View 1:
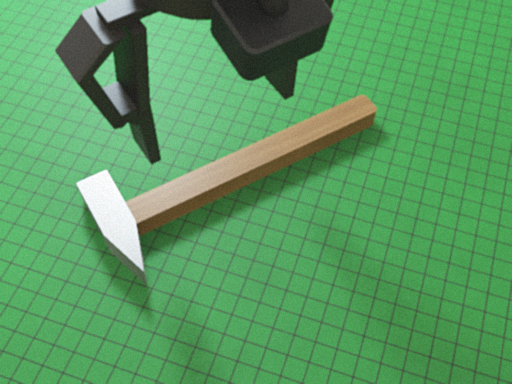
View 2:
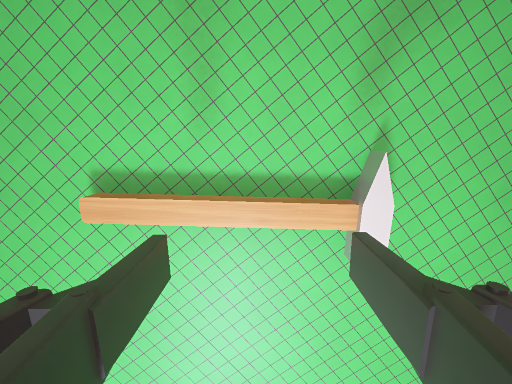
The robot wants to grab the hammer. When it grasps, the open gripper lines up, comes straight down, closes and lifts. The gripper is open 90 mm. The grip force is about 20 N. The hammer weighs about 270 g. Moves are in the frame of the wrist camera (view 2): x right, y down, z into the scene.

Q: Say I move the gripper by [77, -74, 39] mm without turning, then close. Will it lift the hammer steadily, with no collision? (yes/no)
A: no
